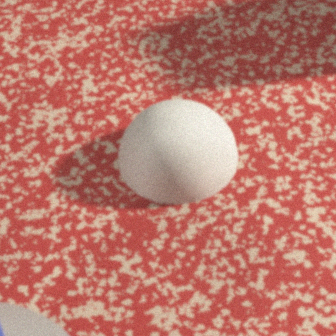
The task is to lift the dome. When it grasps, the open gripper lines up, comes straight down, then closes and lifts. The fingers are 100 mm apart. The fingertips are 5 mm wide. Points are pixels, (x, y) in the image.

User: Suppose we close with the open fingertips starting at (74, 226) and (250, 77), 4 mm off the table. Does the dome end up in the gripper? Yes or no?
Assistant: Yes
